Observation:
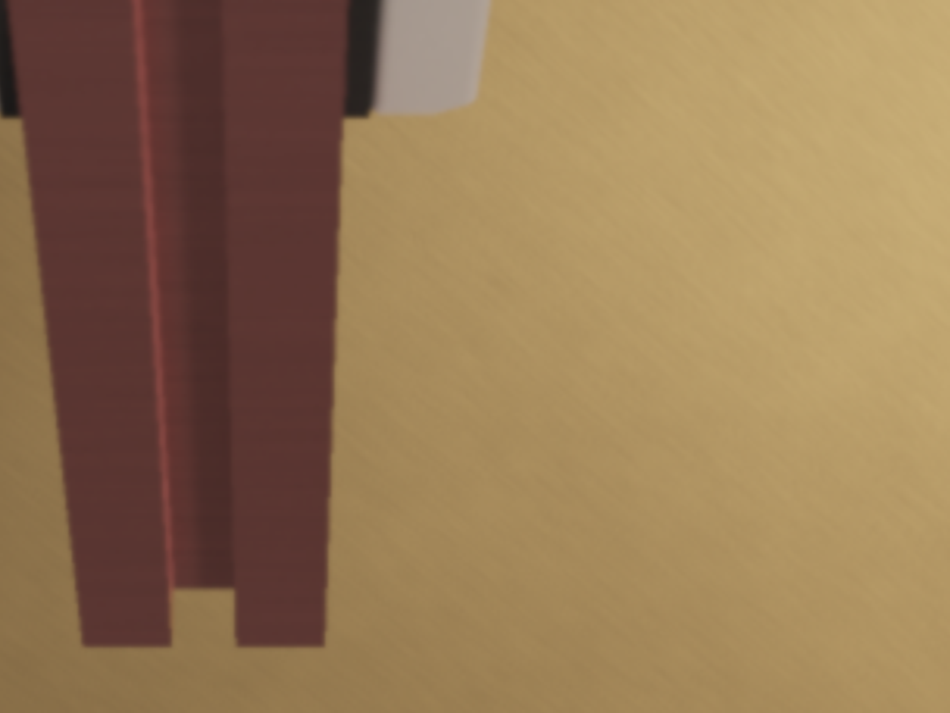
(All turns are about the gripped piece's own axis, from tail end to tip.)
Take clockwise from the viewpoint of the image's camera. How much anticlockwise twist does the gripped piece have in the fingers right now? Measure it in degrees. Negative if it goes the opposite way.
0

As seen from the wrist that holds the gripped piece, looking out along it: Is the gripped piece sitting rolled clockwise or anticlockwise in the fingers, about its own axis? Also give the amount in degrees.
0°
